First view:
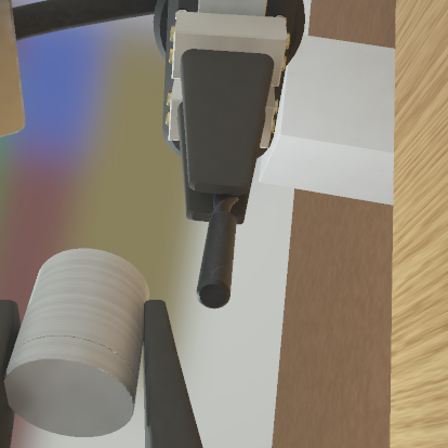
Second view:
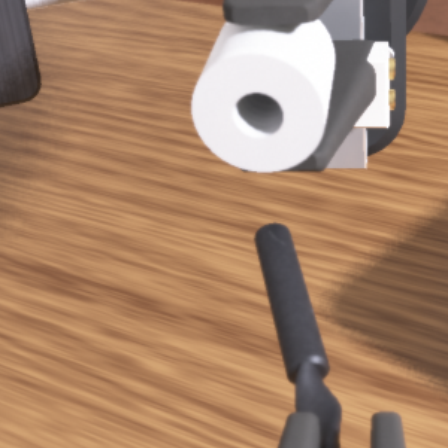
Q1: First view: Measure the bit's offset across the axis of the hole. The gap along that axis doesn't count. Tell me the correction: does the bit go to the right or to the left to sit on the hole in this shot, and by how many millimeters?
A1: To the left, 22.7 millimeters
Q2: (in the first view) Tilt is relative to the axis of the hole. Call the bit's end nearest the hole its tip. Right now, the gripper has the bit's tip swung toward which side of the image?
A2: Left
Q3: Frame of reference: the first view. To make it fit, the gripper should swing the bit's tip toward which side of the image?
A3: Right
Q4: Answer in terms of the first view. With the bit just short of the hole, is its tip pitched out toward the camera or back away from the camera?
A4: Out toward the camera
